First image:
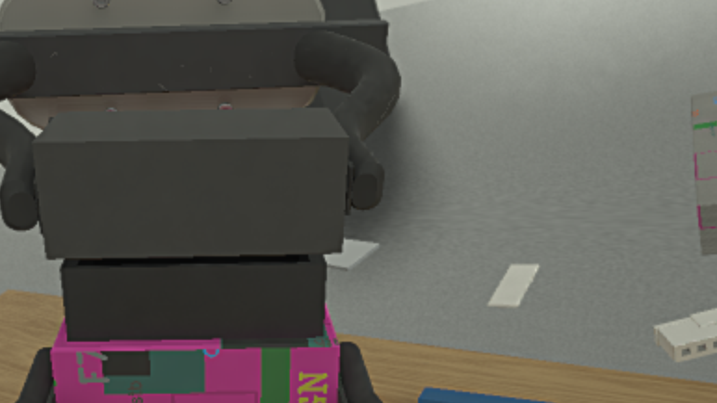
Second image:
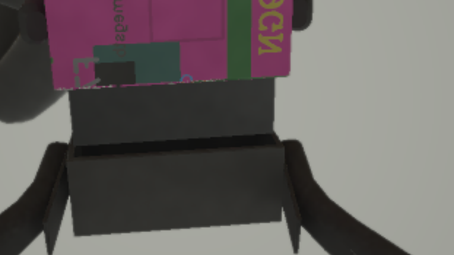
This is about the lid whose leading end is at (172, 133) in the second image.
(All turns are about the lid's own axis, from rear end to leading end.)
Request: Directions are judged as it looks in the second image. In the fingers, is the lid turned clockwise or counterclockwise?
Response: counterclockwise
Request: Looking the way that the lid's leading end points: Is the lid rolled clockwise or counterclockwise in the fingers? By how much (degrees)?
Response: 6° clockwise
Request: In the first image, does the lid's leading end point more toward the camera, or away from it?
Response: away
